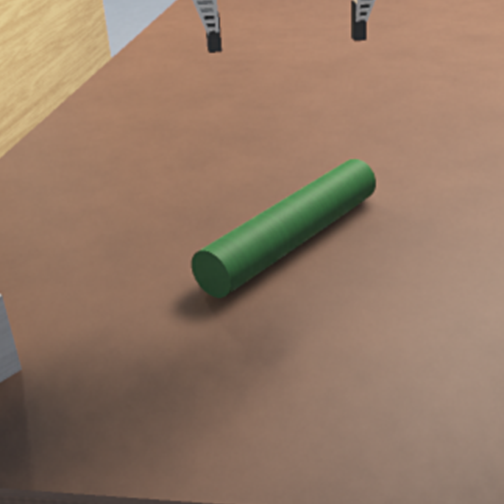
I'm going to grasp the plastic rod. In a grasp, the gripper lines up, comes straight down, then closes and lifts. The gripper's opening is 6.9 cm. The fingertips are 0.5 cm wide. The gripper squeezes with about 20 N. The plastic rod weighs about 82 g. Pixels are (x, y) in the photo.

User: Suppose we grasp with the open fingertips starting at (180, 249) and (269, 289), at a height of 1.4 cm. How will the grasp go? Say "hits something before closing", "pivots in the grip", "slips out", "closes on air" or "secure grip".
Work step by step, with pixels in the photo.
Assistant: Way in: clear.
The fingers overlap it by 1.5 cm from their tips.
Width at the pads: 2.8 cm
Once gripped, the pads press on it about 5° from head-on.
Weight: about 82 g
Center of mass: (292, 221), 6.4 cm horizontally from the middle of where it's gripped
The pads can hold that.
Answer: secure grip
